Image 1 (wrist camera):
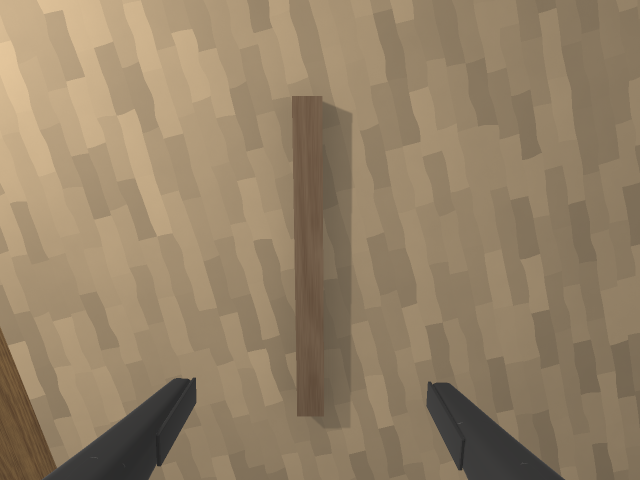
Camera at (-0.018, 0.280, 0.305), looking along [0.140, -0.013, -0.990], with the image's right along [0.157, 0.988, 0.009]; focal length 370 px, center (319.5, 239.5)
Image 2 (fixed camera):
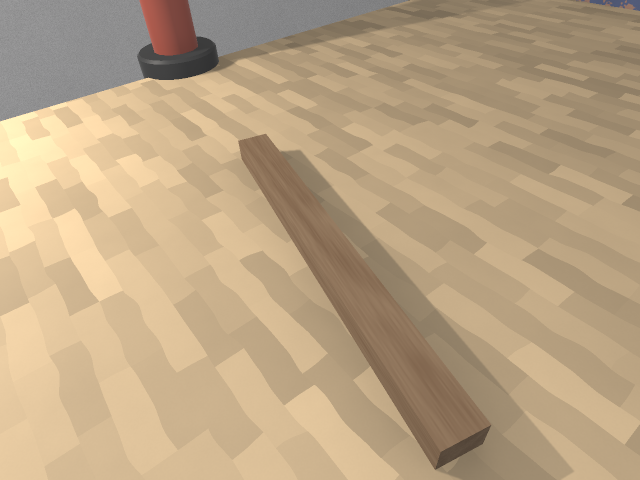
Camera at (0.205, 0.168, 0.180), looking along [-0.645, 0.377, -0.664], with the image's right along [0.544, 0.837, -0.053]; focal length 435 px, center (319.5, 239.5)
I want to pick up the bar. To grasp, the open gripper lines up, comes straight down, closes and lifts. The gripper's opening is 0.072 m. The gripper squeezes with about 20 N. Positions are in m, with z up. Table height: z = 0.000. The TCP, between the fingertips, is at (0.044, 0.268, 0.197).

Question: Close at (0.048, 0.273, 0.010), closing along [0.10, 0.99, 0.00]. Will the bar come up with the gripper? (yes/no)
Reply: yes
